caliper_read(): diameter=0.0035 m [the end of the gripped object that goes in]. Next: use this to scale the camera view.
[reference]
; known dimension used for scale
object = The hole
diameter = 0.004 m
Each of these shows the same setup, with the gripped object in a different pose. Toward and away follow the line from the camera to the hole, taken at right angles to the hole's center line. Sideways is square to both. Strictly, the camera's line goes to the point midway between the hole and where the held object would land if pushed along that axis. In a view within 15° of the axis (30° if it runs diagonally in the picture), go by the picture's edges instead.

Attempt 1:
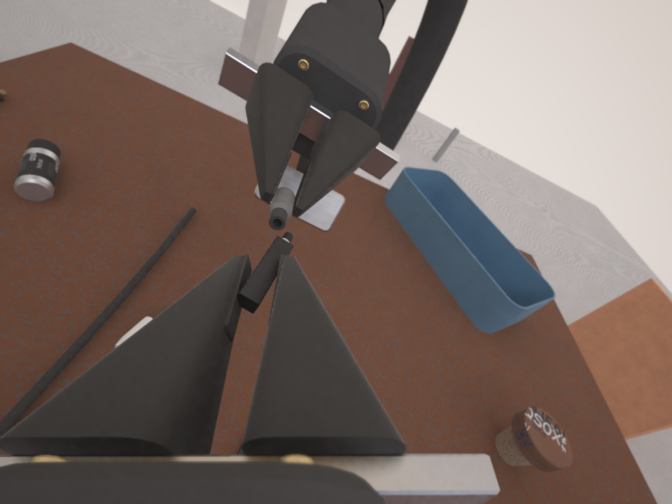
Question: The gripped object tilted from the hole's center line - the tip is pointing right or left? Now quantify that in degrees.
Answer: 13 degrees right

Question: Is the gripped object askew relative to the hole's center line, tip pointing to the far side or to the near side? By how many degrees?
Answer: 7 degrees to the near side

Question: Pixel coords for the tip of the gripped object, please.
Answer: (288,235)

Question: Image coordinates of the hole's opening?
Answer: (277,223)

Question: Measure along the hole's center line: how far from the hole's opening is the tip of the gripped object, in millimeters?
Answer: 9 mm

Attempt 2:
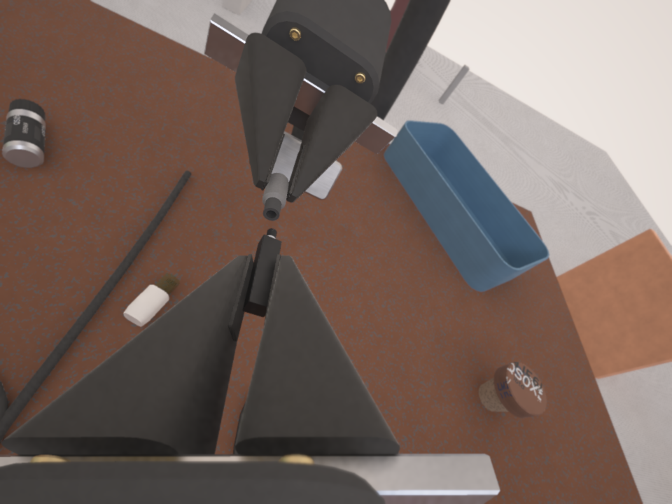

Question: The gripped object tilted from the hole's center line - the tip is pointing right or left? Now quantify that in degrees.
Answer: 0 degrees

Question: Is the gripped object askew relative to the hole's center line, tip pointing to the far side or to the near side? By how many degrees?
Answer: 0 degrees

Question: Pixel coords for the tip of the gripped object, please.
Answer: (272,231)

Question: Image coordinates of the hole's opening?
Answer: (271,214)

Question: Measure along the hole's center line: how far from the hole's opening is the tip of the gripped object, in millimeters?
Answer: 12 mm

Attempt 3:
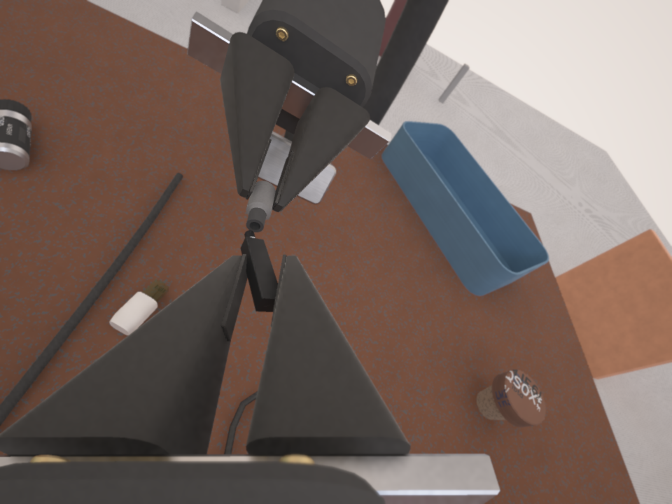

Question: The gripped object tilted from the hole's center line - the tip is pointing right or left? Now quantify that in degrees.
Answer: 19 degrees left

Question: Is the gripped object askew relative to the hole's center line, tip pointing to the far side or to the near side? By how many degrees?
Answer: 9 degrees to the far side

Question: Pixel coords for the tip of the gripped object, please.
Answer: (249,233)

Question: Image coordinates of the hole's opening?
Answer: (254,226)

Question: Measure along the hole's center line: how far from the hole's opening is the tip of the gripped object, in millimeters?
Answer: 4 mm

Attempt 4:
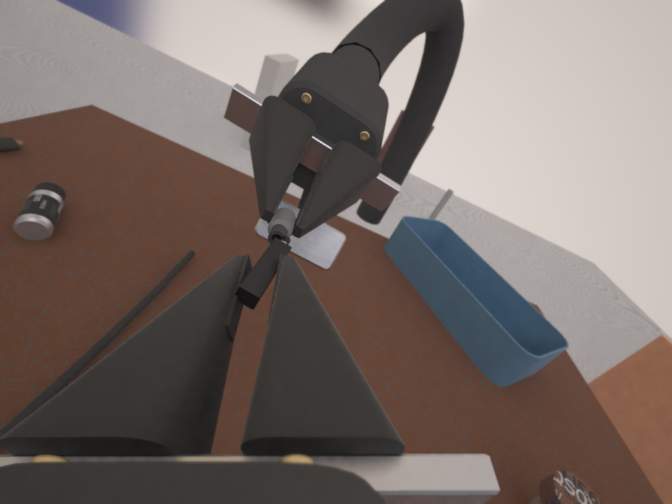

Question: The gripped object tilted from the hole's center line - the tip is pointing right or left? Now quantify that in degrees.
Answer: 9 degrees right

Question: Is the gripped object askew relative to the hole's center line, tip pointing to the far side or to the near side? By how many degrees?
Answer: 11 degrees to the near side

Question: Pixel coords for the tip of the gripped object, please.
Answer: (286,239)

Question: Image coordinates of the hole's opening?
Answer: (276,239)

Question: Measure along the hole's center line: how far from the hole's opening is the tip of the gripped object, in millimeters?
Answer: 1 mm

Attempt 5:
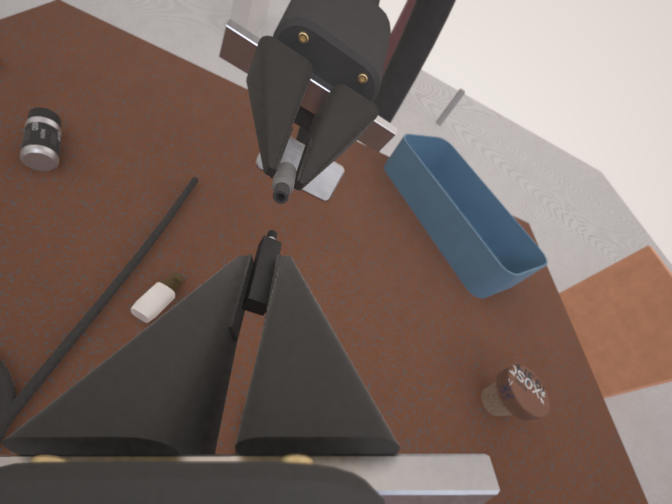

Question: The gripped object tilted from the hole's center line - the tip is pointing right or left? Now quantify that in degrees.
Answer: 0 degrees

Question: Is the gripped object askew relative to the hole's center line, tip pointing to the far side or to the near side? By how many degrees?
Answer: 0 degrees

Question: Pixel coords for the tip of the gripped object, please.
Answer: (272,233)

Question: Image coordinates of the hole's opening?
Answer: (280,197)

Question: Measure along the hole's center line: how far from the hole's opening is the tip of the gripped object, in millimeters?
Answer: 24 mm

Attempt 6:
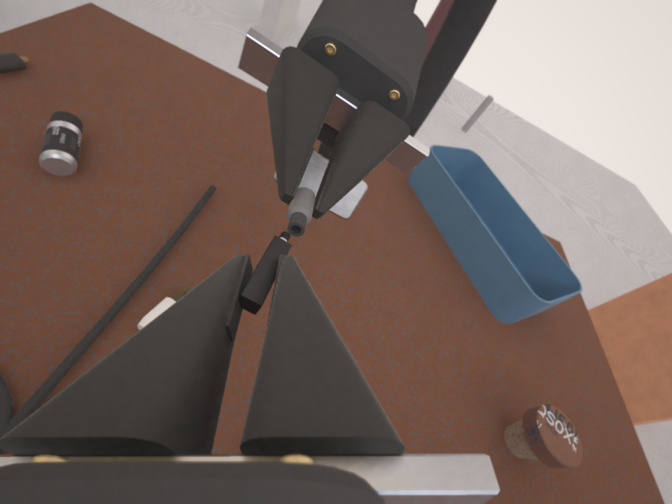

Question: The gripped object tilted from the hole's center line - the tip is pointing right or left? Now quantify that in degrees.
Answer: 8 degrees right

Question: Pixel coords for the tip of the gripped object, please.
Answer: (285,234)

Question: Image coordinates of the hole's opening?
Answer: (295,229)

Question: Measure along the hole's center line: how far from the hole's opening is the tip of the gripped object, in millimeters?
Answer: 3 mm

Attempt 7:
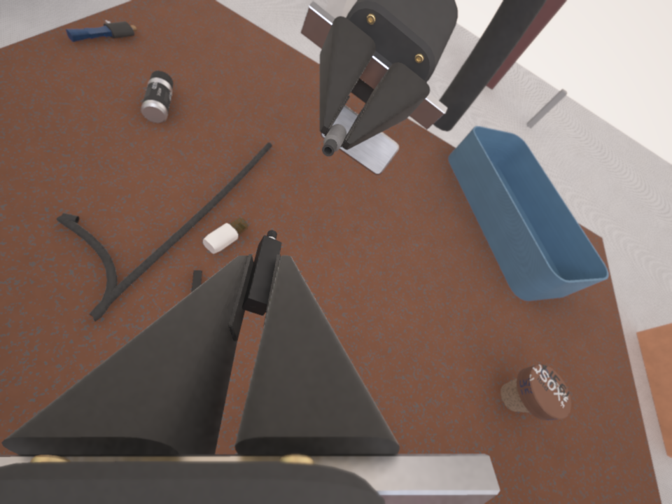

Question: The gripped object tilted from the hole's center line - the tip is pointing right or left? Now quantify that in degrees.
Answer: 11 degrees left

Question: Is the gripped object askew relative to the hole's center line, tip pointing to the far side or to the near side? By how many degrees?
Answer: 8 degrees to the far side

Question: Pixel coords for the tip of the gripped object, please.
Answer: (272,233)

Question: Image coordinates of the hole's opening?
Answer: (328,150)

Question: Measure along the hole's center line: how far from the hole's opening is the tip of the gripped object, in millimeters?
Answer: 69 mm

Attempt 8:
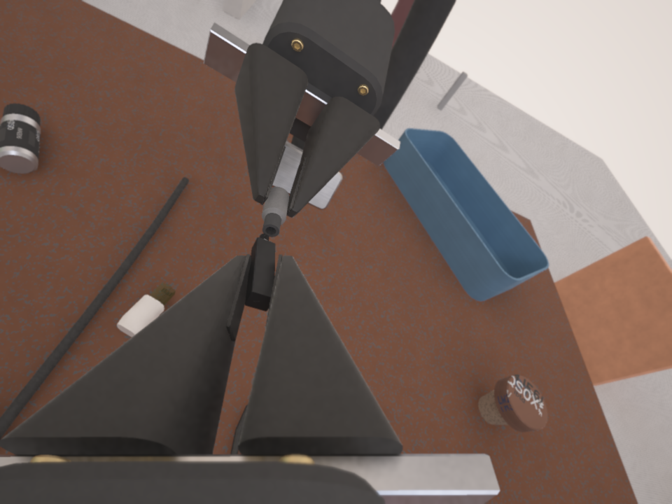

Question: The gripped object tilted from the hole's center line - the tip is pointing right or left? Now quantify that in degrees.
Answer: 5 degrees left

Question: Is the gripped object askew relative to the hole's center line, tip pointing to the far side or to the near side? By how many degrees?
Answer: 11 degrees to the far side

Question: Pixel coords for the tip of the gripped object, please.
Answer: (264,237)

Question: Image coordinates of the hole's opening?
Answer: (270,230)

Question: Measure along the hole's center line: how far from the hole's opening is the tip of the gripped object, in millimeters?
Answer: 5 mm
